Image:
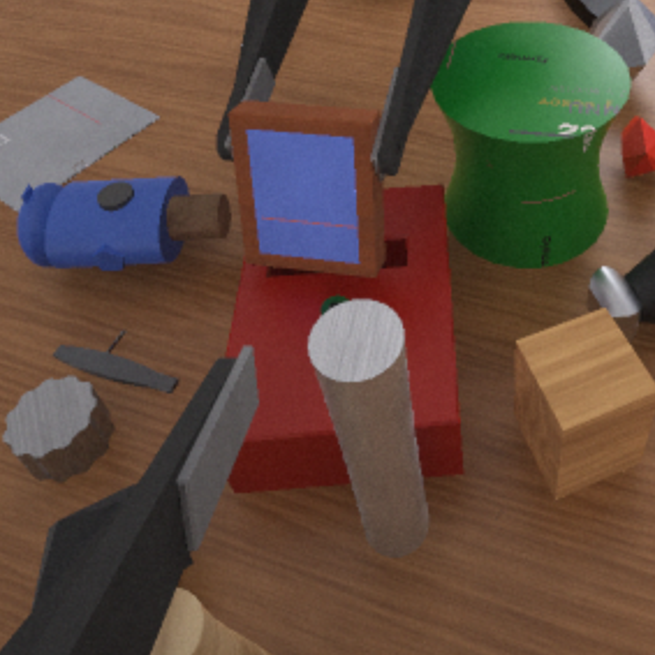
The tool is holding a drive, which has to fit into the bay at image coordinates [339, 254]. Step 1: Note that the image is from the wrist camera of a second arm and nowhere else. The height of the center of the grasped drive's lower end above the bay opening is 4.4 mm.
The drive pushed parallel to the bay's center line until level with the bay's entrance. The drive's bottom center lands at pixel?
(318, 271)
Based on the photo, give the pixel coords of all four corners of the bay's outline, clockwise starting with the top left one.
(274, 246), (406, 236), (406, 264), (269, 274)
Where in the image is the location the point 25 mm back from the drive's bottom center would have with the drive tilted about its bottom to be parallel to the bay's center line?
(302, 208)
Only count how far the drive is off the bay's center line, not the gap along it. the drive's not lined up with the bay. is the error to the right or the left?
to the left
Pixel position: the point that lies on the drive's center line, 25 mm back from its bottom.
(310, 192)
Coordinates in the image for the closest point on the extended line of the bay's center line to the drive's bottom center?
(337, 246)
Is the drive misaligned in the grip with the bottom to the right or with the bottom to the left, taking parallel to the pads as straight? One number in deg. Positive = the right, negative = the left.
0.0
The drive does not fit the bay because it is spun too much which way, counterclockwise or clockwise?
clockwise
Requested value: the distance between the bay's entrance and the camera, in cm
25.0 cm
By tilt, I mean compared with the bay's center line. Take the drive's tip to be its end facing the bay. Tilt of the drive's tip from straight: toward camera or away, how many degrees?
Toward, 16.7°
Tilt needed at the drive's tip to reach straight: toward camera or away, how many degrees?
Away, 16.7°
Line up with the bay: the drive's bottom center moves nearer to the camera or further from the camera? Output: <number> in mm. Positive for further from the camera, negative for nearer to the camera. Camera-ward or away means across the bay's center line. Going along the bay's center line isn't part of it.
4.7
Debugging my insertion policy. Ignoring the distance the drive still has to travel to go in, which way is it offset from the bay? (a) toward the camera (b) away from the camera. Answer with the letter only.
a
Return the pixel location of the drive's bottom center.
(316, 263)
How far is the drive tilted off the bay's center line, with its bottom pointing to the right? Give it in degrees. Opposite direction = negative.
-7.8
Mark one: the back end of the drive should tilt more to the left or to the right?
left
